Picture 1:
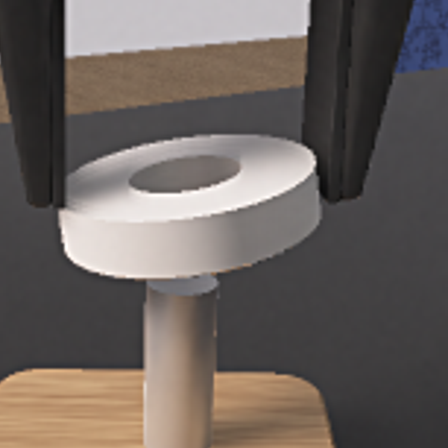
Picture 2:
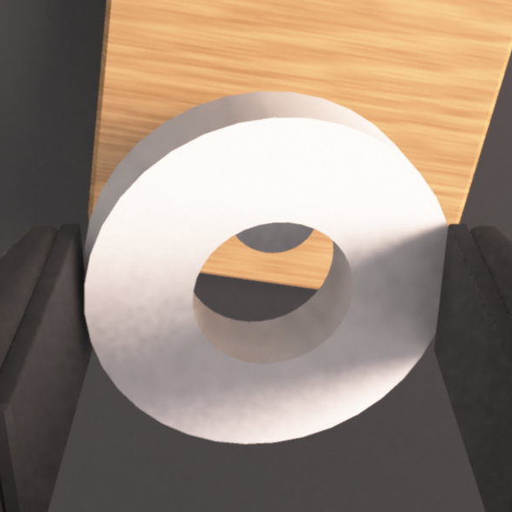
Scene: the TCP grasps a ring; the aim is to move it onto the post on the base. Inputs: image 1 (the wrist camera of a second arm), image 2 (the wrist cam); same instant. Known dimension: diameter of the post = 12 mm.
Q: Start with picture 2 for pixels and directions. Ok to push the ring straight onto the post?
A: No. Swing the ring's tail end 10 degrees left, pivoting on its leading end. Then guide it straight on.
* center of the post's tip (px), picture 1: (182, 281)
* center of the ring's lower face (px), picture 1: (192, 226)
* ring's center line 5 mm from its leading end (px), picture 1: (188, 198)
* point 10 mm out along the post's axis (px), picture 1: (183, 225)
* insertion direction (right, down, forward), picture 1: [-0.03, 0.96, 0.29]
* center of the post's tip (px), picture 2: (272, 213)
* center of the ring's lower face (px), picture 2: (259, 257)
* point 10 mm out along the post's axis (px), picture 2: (274, 248)
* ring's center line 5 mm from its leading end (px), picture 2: (267, 277)
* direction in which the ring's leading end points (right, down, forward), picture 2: [-0.17, -0.45, 0.88]
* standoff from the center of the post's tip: 9.1 mm
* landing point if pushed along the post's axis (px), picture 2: (259, 224)
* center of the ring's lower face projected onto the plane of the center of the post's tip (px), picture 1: (191, 277)
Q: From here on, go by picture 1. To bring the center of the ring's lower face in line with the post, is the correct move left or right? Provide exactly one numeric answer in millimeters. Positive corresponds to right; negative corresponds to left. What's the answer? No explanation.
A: -1.5
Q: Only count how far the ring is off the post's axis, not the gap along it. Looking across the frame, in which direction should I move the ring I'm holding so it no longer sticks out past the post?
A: To the left.
